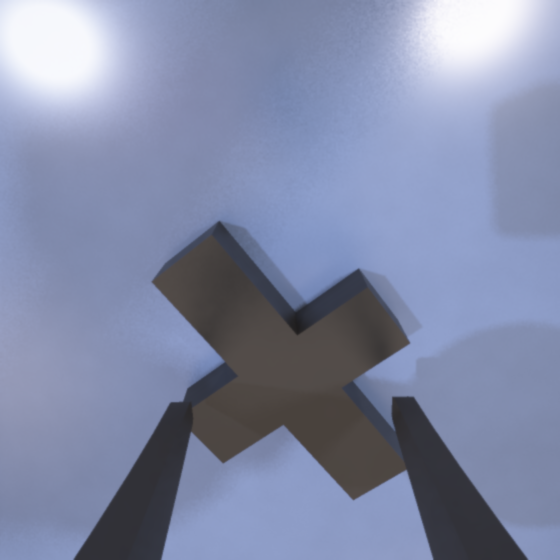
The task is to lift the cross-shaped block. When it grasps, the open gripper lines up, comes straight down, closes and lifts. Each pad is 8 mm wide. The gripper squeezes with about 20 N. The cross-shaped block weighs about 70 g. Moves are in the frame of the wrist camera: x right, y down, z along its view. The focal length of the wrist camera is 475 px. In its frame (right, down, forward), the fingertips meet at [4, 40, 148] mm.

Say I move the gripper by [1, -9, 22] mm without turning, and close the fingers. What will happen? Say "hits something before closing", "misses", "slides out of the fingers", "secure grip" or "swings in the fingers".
secure grip

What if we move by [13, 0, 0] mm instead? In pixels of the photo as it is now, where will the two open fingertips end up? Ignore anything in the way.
[233, 410] and [433, 405]

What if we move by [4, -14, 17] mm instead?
[211, 356] and [390, 352]

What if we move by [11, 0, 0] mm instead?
[227, 410] and [426, 405]
